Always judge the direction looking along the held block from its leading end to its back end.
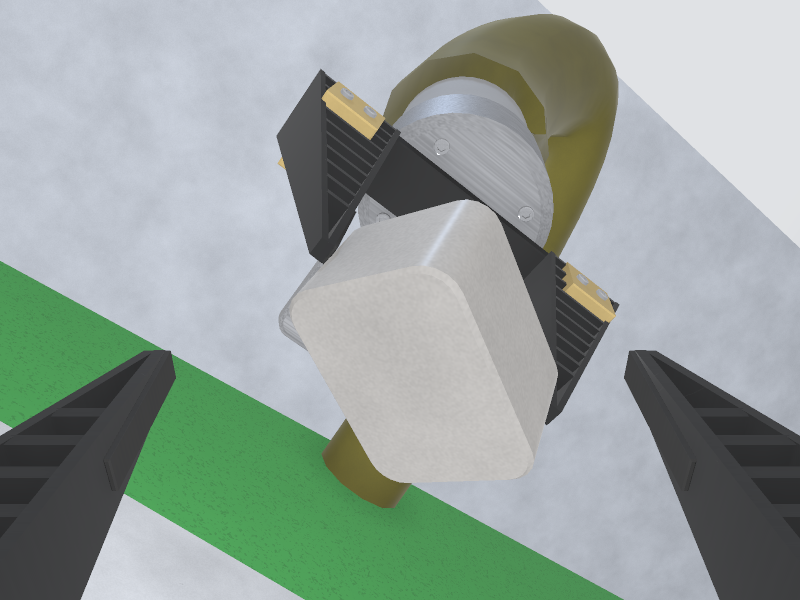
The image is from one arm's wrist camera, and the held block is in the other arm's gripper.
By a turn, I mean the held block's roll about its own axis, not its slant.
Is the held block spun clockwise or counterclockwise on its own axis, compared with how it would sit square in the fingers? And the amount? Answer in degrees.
Clockwise, 29 deg
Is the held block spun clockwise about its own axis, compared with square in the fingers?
Yes
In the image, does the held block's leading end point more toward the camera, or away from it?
Toward
